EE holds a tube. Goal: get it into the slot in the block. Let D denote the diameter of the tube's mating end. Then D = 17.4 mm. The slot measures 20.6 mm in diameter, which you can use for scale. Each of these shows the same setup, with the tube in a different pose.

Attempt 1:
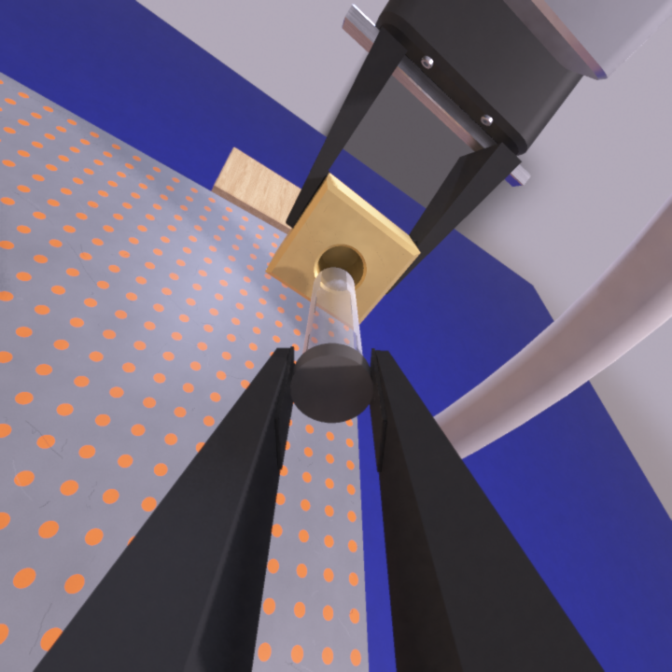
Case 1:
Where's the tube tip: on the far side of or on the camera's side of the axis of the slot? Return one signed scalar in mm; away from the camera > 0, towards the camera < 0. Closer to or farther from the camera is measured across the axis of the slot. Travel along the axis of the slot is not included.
4.6
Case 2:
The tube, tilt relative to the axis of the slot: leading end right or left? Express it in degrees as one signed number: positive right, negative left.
0
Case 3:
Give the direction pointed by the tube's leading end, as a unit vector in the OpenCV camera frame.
[0.00, -0.47, 0.88]

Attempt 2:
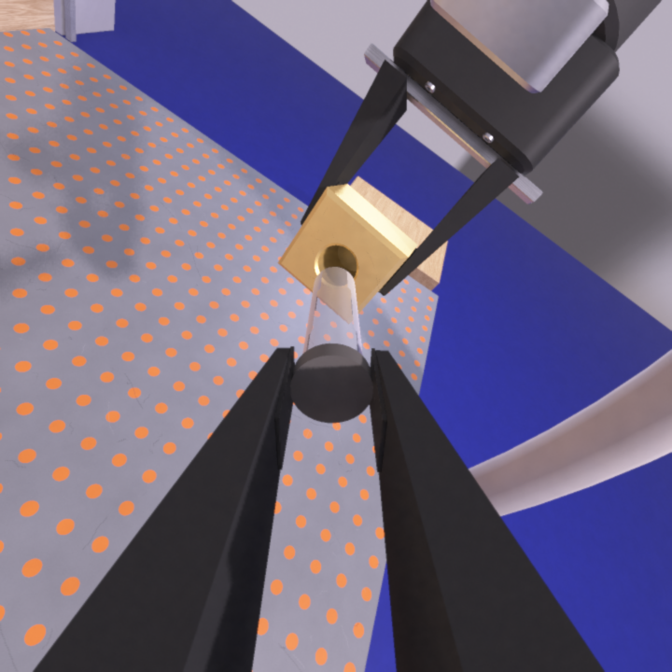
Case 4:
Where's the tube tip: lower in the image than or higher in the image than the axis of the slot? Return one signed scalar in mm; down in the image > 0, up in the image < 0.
1.0
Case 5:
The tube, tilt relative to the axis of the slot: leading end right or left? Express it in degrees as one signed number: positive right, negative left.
-18
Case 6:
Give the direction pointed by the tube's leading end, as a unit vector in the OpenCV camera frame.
[0.01, -0.47, 0.88]

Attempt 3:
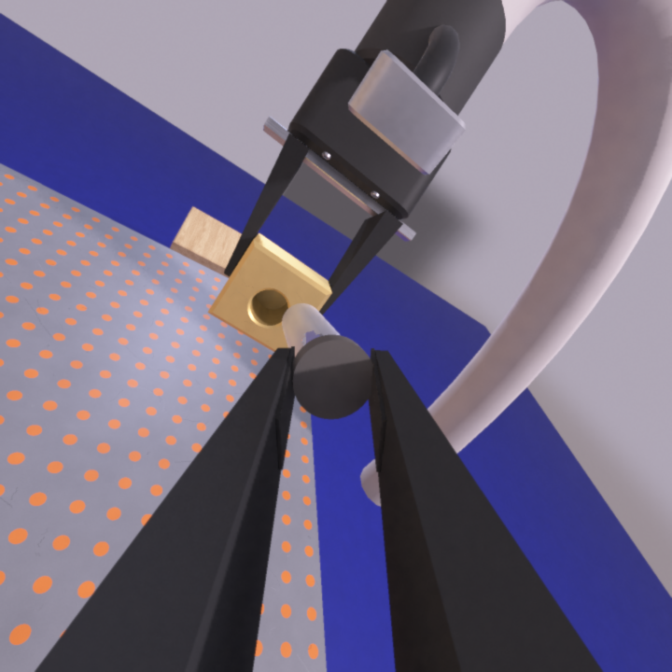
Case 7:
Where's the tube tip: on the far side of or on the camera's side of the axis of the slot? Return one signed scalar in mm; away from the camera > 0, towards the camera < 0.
-8.7
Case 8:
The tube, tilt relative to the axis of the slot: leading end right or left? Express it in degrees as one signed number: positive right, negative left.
-5
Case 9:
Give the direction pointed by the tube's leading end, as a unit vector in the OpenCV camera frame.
[-0.20, -0.23, 0.95]

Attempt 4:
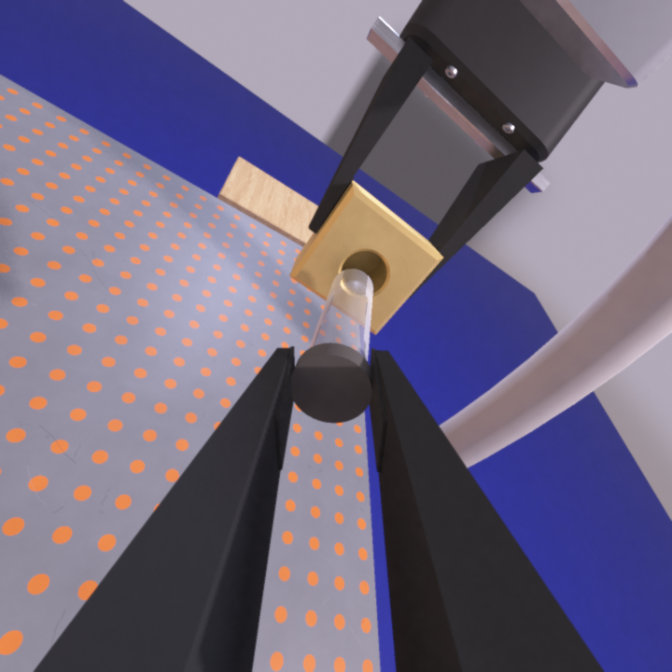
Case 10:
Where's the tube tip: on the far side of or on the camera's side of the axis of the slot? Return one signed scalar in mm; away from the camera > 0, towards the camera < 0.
2.0
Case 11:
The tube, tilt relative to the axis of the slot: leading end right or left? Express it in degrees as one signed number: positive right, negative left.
6
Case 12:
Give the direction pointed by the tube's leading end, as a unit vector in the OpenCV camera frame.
[0.11, -0.46, 0.88]

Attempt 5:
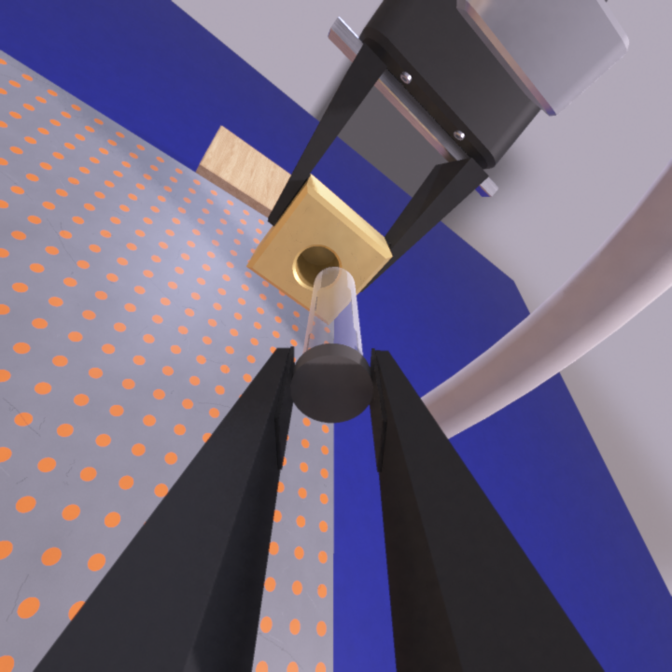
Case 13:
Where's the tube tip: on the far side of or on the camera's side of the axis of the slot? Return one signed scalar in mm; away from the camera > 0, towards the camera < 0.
0.4
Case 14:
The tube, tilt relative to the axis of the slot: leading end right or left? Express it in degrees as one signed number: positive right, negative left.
1
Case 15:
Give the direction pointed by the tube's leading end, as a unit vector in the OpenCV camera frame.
[0.01, -0.47, 0.88]

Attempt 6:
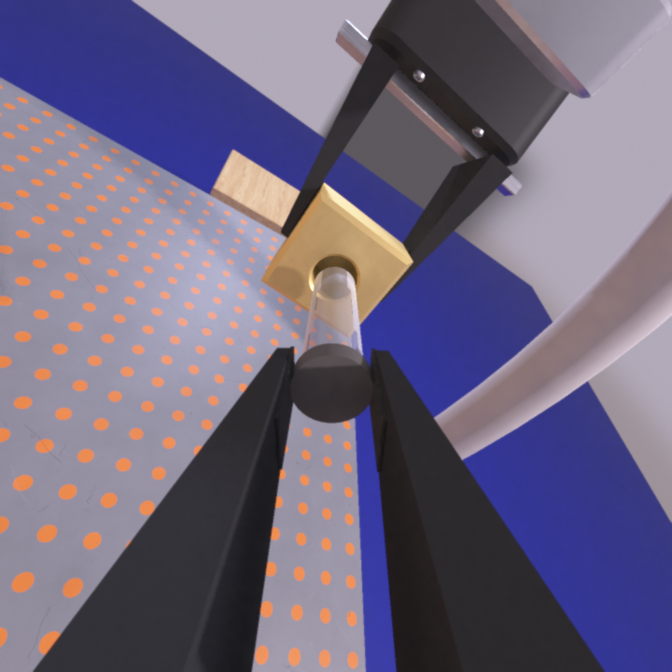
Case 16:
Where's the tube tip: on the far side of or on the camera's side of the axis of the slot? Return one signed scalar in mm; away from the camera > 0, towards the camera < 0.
0.0
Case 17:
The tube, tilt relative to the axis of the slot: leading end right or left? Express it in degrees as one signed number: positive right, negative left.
0
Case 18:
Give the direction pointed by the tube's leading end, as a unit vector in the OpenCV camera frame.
[0.01, -0.47, 0.88]

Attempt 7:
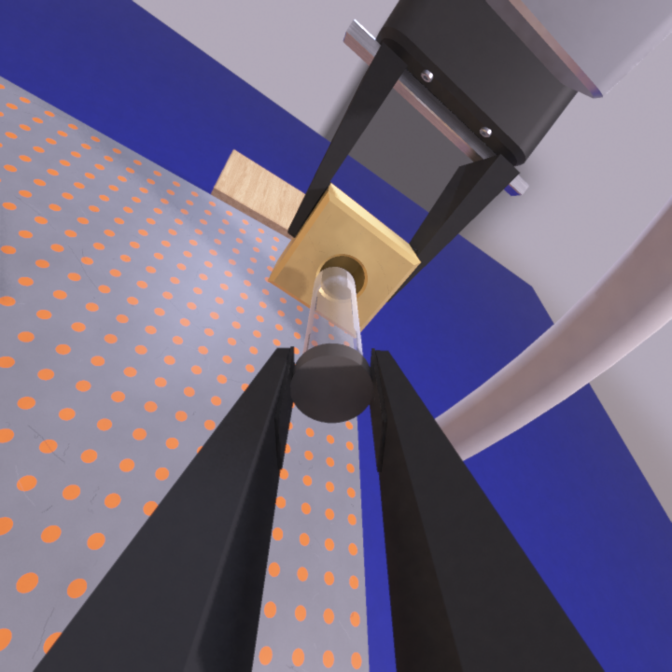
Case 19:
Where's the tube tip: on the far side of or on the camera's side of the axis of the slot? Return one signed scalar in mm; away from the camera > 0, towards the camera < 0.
0.0
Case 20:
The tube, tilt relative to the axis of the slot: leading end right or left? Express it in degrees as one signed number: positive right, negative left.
0
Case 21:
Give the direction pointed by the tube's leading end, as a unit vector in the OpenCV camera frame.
[0.01, -0.47, 0.88]

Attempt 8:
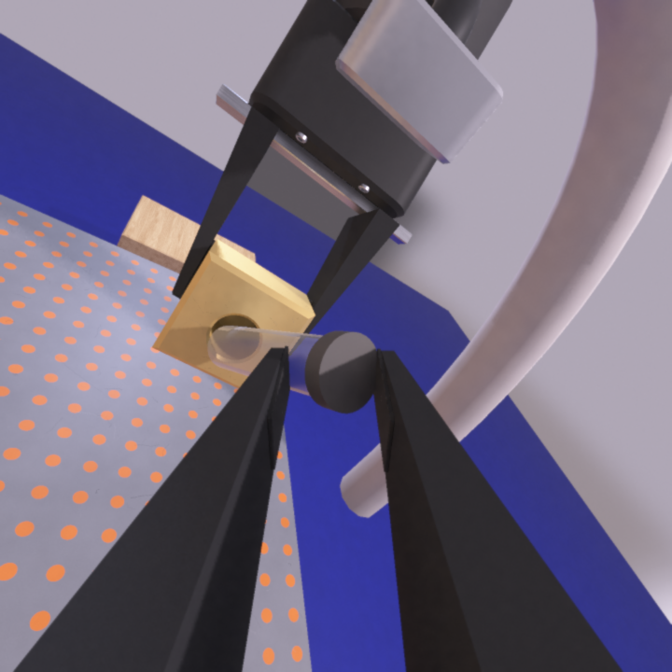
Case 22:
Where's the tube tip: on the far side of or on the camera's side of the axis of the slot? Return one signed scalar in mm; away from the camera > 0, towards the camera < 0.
1.2
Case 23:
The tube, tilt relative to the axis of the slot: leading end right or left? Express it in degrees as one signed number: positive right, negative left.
-25
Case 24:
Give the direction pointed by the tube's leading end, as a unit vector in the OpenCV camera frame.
[-0.64, -0.07, 0.76]
